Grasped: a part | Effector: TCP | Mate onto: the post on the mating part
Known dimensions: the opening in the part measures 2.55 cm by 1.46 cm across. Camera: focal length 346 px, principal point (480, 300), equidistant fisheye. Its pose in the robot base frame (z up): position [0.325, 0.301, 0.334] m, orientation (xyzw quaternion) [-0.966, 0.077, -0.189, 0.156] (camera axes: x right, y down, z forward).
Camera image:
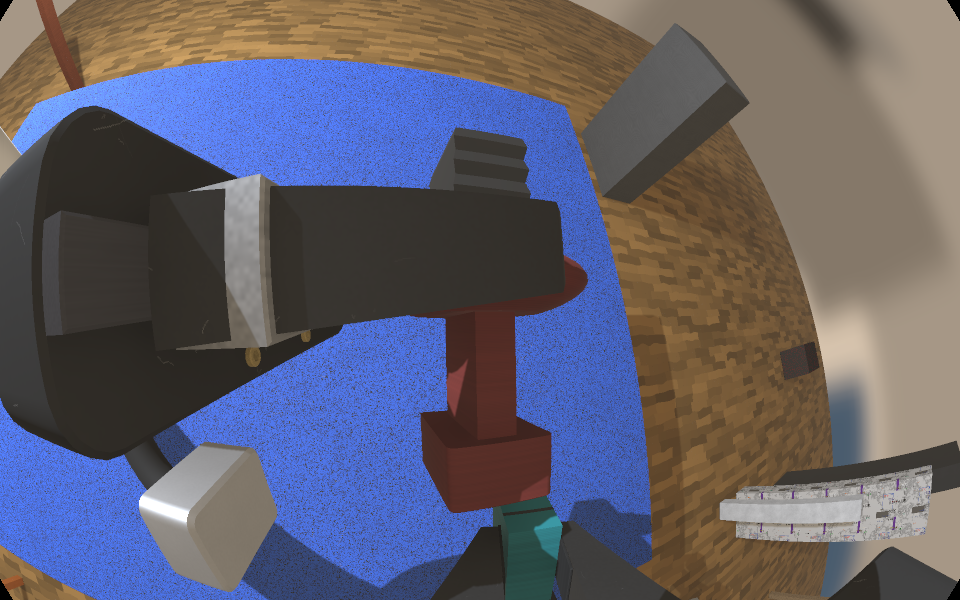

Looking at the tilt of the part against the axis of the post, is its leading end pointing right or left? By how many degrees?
1° right
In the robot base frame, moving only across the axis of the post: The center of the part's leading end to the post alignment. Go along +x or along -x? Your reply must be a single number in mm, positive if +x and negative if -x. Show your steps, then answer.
Move right ≈ 12.6 mm, along [0.89, -0.22, 0.40]
Move farther from the camera ≈ 1.5 mm, along [0.46, 0.31, -0.84]
x: 12.6 × 0.89 + 1.5 × 0.46 = 11.9 mm
=> +11.9
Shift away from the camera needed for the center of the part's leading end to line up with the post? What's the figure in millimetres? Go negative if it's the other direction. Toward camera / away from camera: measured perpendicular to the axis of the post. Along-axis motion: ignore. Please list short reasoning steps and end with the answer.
Leading end at (478, 477), post at (524, 502)
Gap along the axis ≈ 9.7 mm
Pushed straight on, it lands at (479, 505)
Its miss has a component of 3.1 px closer to the camera
Scale that way ≈ 2.05 px/mm
Offset = 3.1 / 2.05 = 1.5 mm
=> +1.5
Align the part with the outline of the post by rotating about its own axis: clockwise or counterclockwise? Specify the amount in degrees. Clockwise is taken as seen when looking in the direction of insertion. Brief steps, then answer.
Across its leading end, its midline runs from (433, 483) to (520, 470)
Matched to the post, that would run from (432, 479) to (523, 473)
So it's rolled about 12° counterclockwise
=> 12° clockwise
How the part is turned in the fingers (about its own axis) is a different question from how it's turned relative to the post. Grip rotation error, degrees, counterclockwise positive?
+12°
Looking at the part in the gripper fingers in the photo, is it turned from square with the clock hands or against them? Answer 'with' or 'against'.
against
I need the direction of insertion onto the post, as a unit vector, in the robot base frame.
[-0.06, -0.93, -0.37]
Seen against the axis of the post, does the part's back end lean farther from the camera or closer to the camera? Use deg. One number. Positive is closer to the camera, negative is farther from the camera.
-9
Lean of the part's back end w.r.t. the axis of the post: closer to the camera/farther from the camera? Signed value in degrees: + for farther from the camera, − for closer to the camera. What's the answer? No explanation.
+9
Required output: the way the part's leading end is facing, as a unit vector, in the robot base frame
[-0.11, -0.97, -0.24]
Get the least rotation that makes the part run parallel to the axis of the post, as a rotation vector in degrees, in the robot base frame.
[8, -2, 2]
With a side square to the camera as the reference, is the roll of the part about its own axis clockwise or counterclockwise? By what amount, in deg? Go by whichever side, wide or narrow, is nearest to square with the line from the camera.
18° counterclockwise
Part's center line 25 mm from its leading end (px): (476, 386)
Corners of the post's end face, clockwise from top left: (493, 482), (537, 477), (562, 525), (508, 533)
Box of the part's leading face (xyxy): [421, 451, 553, 514]
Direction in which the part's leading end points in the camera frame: [0.02, 0.99, -0.10]
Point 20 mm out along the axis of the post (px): (527, 441)
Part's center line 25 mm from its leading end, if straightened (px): (477, 390)
